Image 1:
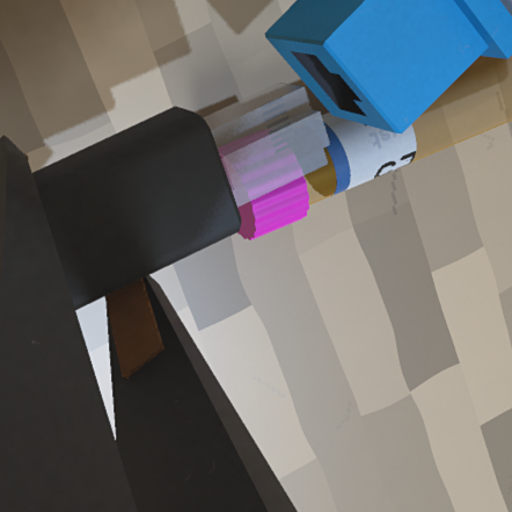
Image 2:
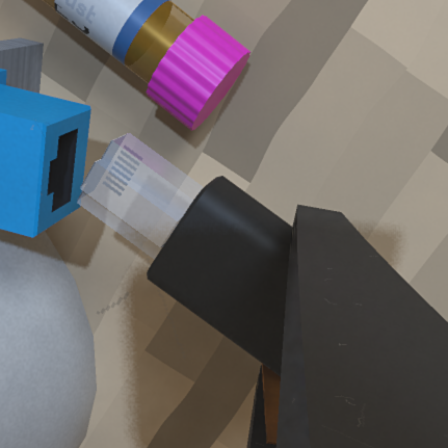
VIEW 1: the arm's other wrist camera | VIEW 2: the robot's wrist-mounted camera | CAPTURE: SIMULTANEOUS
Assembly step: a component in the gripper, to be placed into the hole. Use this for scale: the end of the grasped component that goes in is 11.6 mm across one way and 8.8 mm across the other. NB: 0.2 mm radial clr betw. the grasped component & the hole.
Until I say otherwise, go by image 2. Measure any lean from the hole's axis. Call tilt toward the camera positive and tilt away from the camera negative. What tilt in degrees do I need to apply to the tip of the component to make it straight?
-6°
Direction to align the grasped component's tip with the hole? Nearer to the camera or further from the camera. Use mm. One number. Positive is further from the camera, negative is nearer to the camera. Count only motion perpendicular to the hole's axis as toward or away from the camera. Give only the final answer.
+0.1
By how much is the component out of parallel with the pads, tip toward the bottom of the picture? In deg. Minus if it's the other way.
-22
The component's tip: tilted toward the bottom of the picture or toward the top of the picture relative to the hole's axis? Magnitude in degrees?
22 deg up
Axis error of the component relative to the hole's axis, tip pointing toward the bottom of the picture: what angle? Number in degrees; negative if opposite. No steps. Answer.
-22
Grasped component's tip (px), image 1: (304, 121)
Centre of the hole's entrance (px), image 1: (328, 83)
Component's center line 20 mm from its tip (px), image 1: (177, 182)
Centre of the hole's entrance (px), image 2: (64, 170)
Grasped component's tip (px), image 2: (102, 166)
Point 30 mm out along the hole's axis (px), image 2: (252, 218)
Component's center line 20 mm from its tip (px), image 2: (208, 244)
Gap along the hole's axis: 5.7 mm
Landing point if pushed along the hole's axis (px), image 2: (67, 158)
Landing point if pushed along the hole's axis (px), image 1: (334, 92)
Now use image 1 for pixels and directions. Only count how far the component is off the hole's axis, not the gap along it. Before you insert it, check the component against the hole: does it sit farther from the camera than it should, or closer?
Farther
